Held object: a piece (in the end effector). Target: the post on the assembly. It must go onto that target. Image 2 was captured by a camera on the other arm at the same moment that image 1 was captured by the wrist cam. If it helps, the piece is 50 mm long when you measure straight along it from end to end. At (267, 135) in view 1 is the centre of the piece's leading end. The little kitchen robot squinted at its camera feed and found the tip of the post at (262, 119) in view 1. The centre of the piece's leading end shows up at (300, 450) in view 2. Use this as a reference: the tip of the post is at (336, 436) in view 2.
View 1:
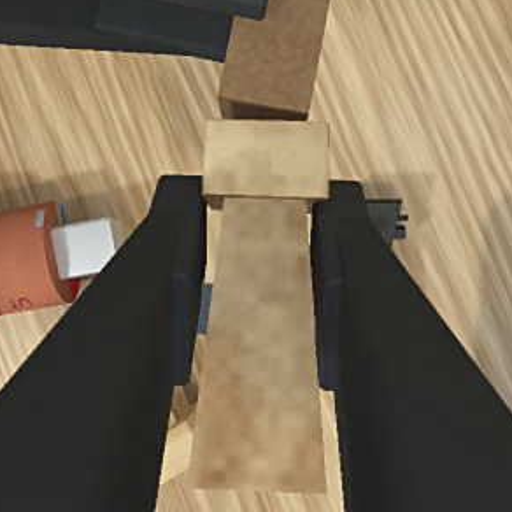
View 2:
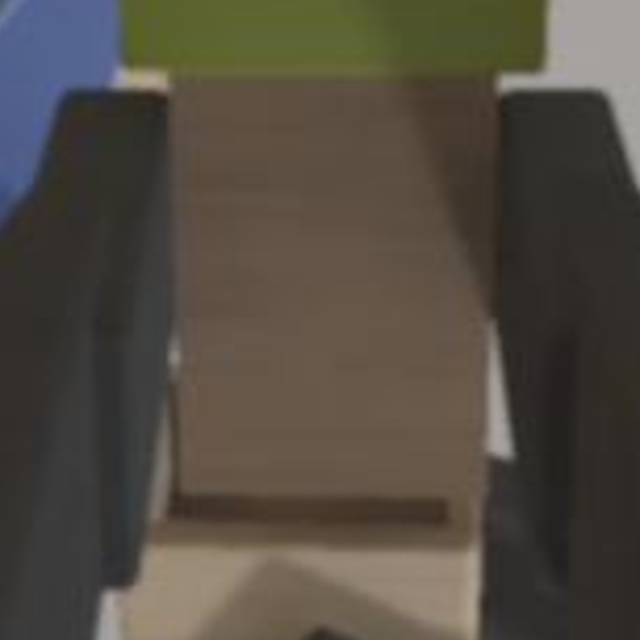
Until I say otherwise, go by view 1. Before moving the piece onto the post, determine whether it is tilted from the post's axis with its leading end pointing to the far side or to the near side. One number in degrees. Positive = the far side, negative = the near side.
0
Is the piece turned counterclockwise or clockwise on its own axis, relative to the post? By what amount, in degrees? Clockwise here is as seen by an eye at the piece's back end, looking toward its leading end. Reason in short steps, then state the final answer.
Across its leading end, its midline runs from (210, 133) to (323, 137)
Matched to the post, that would run from (210, 133) to (323, 137)
So it's rolled about 0°
=> 0°
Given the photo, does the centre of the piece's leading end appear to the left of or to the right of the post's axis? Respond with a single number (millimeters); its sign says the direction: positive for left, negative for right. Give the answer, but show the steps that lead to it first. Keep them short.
Leading end at (267, 135), post at (262, 119)
Gap along the axis ≈ 2.0 mm
Pushed straight on, it lands at (269, 123)
Its miss has a component of 7.6 px right
Scale that way ≈ 6.18 px/mm
Offset = 7.6 / 6.18 = 1.2 mm
=> -1.2
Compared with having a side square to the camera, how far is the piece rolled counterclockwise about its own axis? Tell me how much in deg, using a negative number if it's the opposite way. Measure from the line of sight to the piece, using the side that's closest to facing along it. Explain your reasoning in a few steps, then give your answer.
Across its leading end, its midline runs from (210, 133) to (323, 137)
Square to the camera, that would run from (210, 133) to (323, 137)
So it's rolled about 0°
=> 0
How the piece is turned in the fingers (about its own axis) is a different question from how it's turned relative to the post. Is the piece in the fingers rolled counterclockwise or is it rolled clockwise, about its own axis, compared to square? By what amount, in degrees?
0°
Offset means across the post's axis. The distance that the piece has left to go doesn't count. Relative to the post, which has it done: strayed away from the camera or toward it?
away
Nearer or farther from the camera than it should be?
farther
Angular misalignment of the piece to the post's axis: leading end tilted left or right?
left
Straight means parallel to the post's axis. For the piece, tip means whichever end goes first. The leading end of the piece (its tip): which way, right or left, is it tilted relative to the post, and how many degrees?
Left, 9°
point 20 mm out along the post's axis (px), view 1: (237, 243)
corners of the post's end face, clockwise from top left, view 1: (217, 95), (309, 113), (301, 139), (223, 123)
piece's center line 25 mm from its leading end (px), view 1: (262, 293)
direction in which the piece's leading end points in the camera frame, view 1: [0.03, -0.97, 0.24]
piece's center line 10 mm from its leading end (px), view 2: (302, 546)
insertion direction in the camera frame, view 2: [0.00, -0.94, -0.33]
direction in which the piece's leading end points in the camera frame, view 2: [-0.01, -0.88, -0.48]
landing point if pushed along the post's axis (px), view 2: (300, 426)
